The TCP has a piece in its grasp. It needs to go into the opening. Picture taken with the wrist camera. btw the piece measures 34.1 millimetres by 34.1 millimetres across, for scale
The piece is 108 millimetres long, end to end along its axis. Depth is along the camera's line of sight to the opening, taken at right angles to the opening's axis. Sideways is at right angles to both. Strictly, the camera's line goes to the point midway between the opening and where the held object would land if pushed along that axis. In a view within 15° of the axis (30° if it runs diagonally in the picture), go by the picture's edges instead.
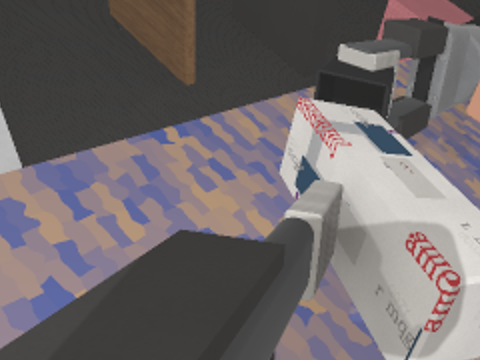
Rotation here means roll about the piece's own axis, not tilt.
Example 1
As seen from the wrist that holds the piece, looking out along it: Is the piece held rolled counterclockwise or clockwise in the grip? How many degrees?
Clockwise, 13°
